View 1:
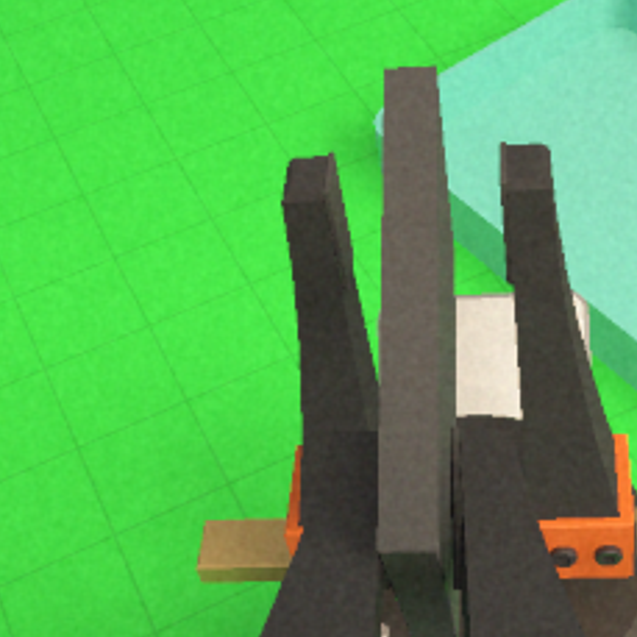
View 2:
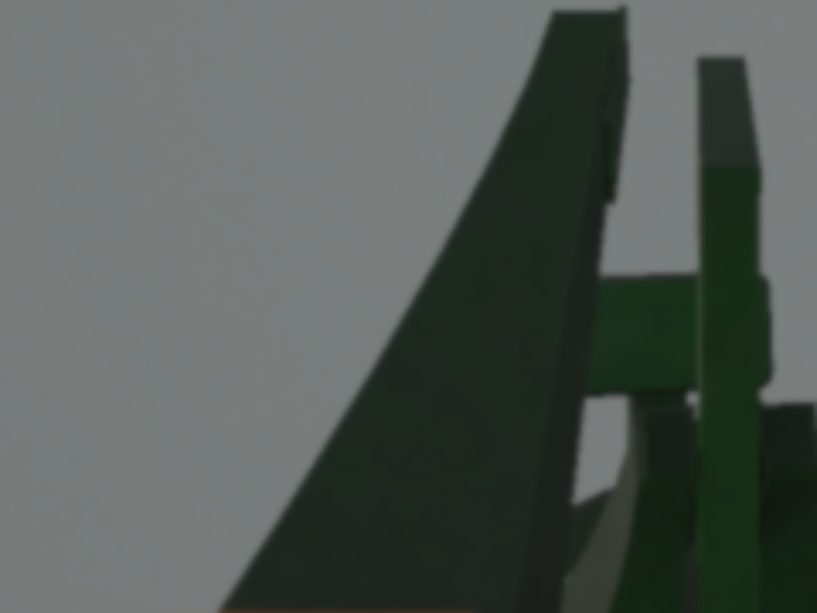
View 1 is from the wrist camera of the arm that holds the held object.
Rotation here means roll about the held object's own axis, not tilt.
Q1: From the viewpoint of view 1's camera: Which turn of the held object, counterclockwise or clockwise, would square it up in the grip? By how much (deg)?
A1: clockwise, 4°

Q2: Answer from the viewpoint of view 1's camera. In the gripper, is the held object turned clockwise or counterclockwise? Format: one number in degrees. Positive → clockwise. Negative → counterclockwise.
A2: -4
